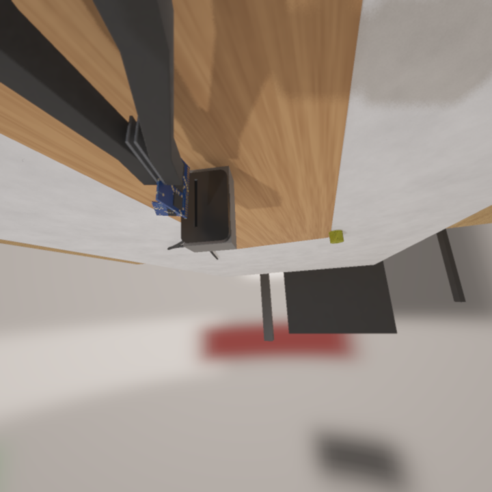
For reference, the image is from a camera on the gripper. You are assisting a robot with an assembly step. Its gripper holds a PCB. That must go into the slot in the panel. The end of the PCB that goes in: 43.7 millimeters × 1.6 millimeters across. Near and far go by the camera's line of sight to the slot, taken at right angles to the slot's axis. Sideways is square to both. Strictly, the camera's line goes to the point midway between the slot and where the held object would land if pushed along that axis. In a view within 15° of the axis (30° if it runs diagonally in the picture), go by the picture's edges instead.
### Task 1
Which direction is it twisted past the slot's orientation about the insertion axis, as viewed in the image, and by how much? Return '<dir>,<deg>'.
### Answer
clockwise,3
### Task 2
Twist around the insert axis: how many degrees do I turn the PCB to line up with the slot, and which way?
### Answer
3°, counterclockwise
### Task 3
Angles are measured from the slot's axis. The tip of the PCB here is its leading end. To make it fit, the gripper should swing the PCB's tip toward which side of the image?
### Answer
Left
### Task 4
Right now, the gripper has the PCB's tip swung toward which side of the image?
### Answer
Right
